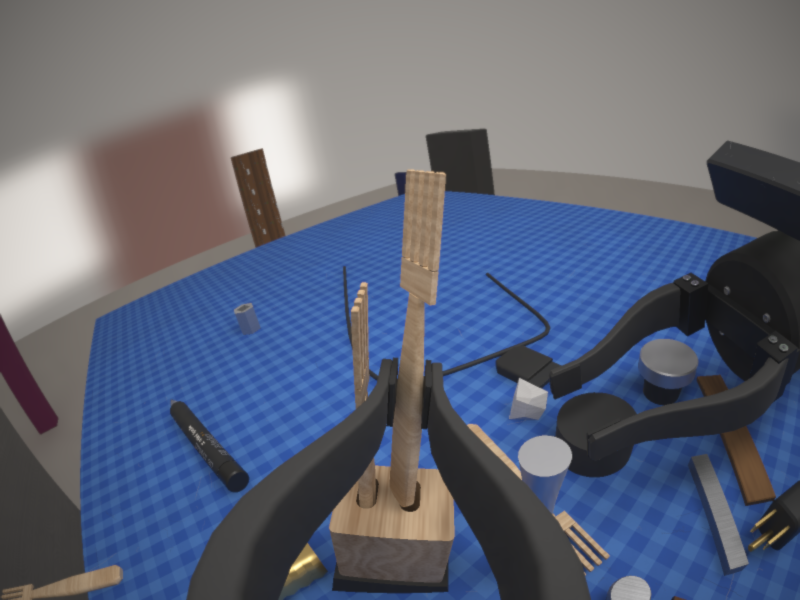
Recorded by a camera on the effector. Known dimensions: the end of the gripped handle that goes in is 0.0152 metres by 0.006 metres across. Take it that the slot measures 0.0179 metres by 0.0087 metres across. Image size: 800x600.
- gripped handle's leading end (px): (401, 499)
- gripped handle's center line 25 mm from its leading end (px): (404, 457)
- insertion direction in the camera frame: [-0.02, 0.89, 0.45]

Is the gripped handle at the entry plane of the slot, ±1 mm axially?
yes
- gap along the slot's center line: 0.6 mm
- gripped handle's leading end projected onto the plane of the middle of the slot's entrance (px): (400, 500)

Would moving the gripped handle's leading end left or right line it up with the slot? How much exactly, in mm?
right, 3.9 mm

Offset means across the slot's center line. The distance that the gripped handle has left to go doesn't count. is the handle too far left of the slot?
yes

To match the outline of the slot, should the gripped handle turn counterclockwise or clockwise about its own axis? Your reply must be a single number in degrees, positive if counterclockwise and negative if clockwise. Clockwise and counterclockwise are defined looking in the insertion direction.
-32

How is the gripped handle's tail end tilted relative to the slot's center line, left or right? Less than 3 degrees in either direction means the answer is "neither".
neither

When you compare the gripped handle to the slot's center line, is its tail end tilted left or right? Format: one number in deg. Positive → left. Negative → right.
-1

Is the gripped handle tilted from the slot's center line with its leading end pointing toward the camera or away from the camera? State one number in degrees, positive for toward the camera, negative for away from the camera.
7

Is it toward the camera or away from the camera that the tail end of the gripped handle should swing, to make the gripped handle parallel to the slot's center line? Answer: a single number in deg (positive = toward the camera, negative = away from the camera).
7

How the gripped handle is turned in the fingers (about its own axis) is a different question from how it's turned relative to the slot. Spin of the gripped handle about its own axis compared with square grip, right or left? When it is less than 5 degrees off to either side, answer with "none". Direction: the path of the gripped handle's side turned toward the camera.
right

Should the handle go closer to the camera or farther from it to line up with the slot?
Farther

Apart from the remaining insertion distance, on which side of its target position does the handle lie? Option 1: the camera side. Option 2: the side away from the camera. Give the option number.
1
